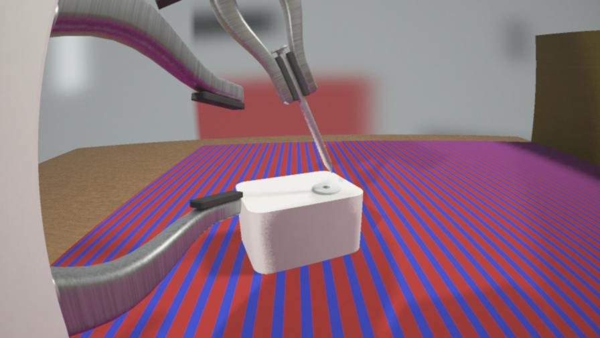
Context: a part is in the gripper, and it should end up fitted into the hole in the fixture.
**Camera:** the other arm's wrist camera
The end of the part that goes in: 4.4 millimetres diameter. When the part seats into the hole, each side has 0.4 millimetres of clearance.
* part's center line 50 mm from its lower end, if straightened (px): (331, 84)
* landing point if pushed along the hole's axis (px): (331, 186)
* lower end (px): (331, 173)
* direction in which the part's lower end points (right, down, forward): [0.39, 0.87, 0.31]
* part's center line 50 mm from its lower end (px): (297, 91)
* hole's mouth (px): (326, 187)
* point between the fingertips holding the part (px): (301, 97)

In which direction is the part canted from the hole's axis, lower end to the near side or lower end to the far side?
far side

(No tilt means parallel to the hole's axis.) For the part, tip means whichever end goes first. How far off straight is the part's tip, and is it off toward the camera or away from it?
5°, away from the camera

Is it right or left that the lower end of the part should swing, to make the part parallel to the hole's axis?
left

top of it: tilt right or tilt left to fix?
right
